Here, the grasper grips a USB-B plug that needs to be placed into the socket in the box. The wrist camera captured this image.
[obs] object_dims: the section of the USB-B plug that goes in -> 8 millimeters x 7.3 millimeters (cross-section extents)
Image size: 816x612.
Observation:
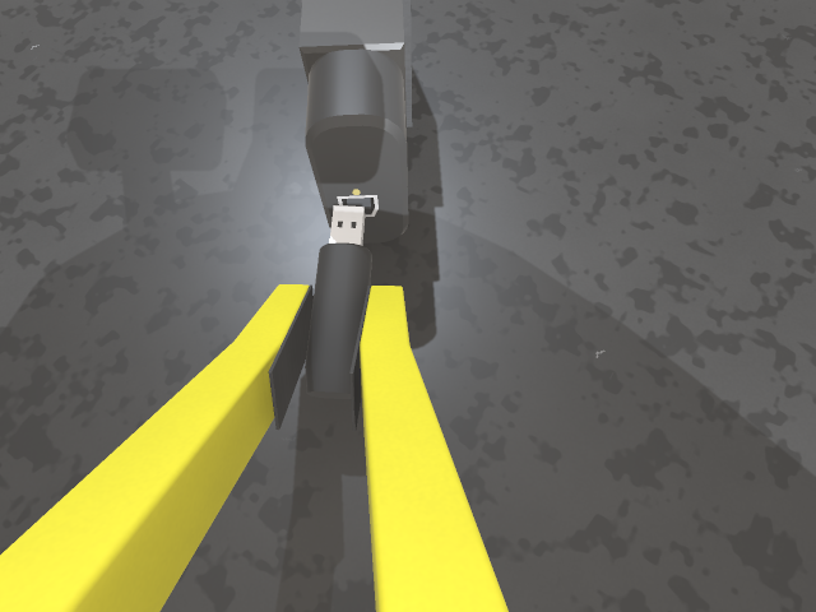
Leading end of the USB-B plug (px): x=350, y=212
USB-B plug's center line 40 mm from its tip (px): x=335, y=356
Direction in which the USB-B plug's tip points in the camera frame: [0.05, -0.94, 0.33]
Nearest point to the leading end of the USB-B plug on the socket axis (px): x=359, y=212
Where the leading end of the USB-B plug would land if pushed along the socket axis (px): x=350, y=206
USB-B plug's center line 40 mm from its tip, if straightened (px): x=348, y=352
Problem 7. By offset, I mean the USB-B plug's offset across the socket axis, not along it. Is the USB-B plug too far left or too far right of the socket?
left
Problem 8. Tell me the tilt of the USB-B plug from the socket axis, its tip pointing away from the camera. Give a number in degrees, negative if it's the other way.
-5
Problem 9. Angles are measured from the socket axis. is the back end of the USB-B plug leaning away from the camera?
yes
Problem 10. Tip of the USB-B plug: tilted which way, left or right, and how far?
5° to the right
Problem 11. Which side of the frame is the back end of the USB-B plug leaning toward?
Left
